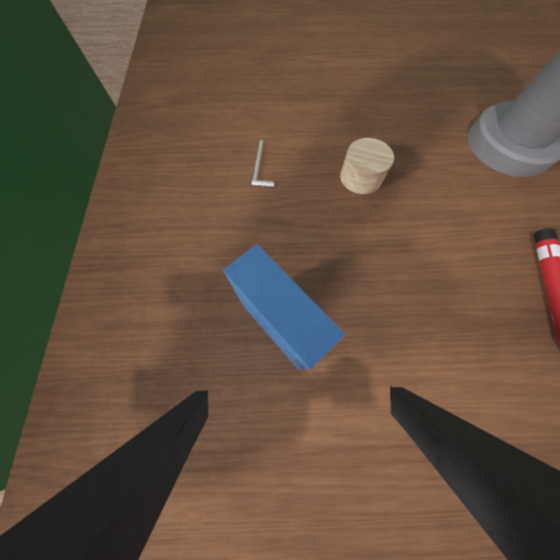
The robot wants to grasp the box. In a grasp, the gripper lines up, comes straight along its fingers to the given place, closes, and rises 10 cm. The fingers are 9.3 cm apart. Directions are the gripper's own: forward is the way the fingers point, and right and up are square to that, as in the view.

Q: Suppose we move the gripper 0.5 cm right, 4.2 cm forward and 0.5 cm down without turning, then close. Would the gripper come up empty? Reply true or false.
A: true

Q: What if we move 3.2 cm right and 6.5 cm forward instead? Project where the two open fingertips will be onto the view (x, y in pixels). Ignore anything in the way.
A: [274, 360] and [393, 358]

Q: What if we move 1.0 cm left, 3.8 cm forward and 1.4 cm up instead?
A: [208, 354] and [348, 352]
